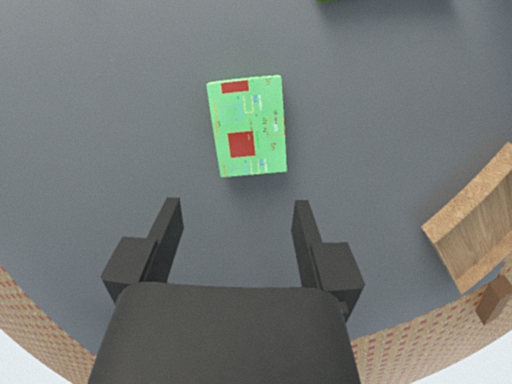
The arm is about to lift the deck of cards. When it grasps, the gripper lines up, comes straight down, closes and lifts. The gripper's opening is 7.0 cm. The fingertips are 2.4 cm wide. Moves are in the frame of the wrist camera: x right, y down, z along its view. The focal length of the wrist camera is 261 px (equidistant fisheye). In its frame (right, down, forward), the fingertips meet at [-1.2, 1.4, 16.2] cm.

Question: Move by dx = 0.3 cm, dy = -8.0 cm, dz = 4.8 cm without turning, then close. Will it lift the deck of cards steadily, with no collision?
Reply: Yes

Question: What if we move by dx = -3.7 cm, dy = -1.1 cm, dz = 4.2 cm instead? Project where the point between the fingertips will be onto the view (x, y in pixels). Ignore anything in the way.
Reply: [194, 195]

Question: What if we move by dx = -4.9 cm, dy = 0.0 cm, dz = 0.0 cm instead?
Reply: [162, 213]

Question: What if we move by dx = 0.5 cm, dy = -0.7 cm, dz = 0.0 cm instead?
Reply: [244, 203]

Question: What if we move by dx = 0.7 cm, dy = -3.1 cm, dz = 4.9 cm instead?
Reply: [250, 170]
